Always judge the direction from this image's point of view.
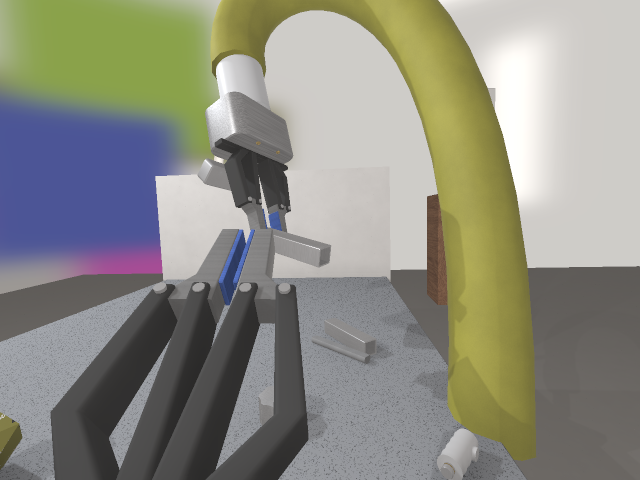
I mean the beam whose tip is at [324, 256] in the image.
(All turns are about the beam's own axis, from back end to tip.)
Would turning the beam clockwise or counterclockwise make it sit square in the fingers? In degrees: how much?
clockwise, 14 degrees
